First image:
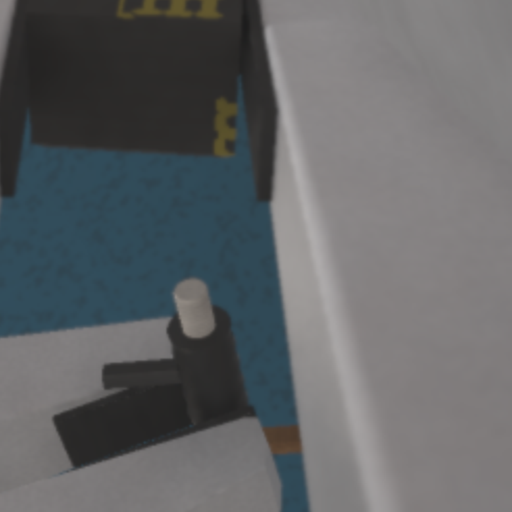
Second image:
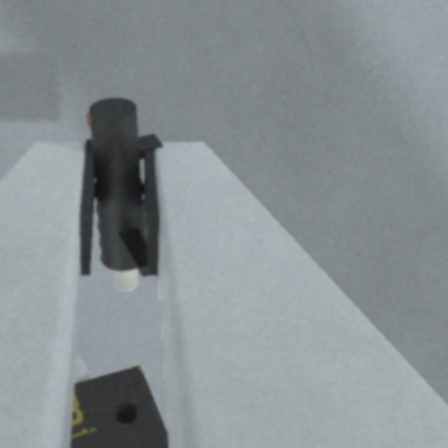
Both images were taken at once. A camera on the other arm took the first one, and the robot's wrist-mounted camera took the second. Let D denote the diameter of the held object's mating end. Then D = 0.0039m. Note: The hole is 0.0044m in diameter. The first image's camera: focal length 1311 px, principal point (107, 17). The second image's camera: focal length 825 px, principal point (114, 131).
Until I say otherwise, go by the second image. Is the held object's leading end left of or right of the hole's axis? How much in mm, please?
0 mm
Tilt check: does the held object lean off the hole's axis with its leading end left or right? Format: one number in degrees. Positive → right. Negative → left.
3.9
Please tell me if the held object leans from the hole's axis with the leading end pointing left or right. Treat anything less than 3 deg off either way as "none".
Right
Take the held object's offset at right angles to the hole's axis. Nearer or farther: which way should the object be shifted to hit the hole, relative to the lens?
Nearer
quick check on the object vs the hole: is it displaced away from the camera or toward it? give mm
away from the camera, 6 mm
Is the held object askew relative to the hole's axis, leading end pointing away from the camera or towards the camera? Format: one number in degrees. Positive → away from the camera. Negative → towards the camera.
-11.3
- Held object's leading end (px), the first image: (190, 289)
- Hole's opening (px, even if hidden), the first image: (144, 88)
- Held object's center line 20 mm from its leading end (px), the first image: (219, 411)
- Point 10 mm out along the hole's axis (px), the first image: (144, 165)
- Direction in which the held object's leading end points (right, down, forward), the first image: [-0.21, -0.86, -0.47]
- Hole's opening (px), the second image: (125, 412)
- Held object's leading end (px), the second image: (126, 284)
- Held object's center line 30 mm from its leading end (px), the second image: (113, 123)
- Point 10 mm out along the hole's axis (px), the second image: (126, 381)
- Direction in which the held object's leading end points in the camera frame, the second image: [0.07, 0.88, 0.48]
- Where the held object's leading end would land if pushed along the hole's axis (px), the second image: (125, 385)
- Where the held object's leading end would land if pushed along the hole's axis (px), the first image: (197, 82)
